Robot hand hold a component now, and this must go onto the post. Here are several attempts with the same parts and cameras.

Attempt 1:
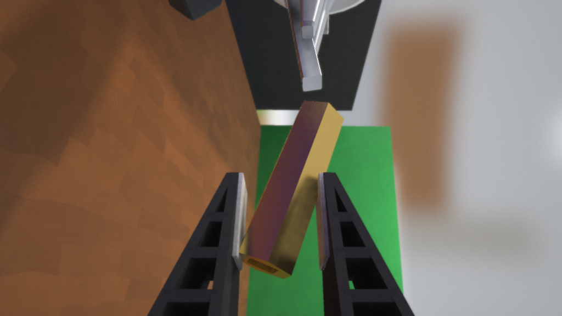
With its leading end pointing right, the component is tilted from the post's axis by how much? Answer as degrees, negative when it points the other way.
26

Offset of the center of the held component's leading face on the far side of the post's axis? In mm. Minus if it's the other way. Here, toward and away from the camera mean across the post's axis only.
-3.3

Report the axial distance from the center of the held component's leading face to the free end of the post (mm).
17.2 mm

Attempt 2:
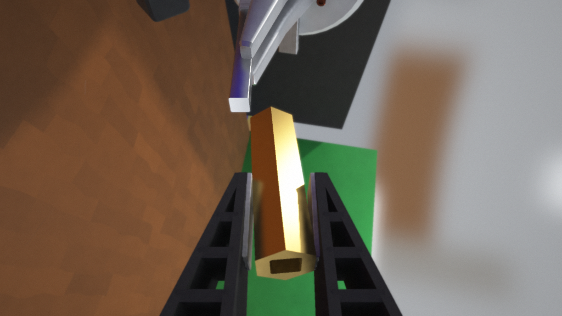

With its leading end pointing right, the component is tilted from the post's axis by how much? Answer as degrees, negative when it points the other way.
-4

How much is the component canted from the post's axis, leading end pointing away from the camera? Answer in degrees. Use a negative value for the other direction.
9

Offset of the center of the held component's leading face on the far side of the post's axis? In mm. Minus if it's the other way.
-1.2

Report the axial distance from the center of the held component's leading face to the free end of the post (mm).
8.5 mm

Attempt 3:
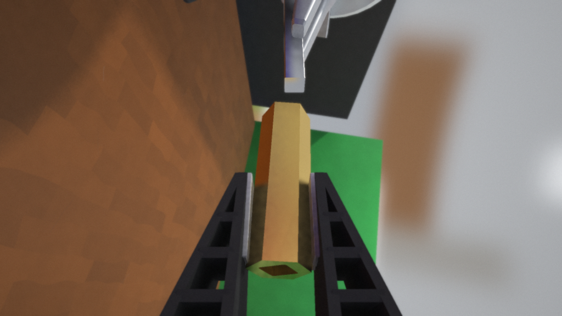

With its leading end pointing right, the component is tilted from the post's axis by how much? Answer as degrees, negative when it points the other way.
3

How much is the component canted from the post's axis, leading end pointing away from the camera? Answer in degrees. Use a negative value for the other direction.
3

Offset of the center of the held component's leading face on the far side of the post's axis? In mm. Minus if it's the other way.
2.3

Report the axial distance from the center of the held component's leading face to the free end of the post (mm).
11.1 mm
